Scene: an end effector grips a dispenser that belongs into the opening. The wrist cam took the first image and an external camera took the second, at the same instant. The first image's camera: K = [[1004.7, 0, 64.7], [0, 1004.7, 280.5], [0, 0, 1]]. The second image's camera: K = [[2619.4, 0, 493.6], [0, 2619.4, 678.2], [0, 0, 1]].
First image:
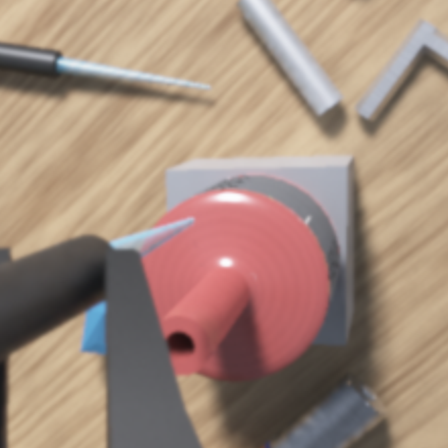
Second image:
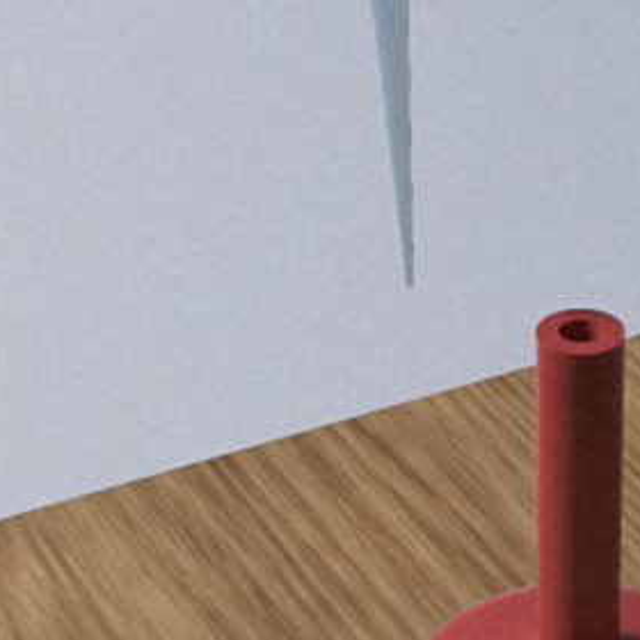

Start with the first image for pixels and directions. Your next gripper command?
Swing the dispenser's tail end 4 degrees right, pivoting on its tip. Move the dispenser 2.1 mm left and 24.6 mm down in the image. Then guide it straight in.
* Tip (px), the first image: x=191, y=221
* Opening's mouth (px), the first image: x=179, y=346
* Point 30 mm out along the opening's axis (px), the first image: x=142, y=390
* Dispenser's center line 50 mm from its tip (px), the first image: x=97, y=265
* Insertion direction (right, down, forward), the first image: [0.31, -0.18, 0.93]
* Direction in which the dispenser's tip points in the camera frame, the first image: [0.38, -0.18, 0.91]
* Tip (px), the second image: x=409, y=285
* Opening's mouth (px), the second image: x=580, y=331
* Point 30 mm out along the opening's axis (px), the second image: x=581, y=123
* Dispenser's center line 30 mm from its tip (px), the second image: x=395, y=86
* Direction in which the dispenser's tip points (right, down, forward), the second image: [0.04, 0.74, 0.67]
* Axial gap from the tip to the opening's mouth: 1.9 mm
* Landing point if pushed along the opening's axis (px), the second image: x=410, y=297
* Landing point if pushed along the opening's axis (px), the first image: x=193, y=219
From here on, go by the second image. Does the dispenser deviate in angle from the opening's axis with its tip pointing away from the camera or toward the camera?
Away
